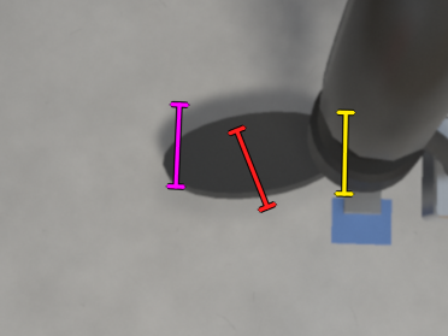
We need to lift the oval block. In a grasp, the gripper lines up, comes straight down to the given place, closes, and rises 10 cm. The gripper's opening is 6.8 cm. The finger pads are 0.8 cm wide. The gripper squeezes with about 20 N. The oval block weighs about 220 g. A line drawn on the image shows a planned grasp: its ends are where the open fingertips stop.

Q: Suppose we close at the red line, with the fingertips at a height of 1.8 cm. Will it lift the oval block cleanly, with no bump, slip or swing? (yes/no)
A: no
